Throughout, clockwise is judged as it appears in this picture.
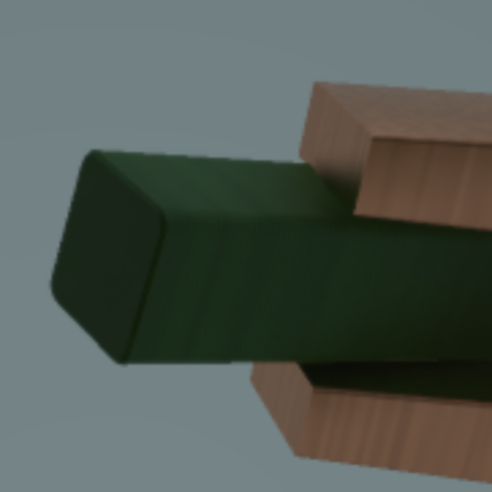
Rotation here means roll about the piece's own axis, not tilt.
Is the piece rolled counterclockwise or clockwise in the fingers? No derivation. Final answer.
clockwise
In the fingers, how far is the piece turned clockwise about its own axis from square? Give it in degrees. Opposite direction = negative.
6.7
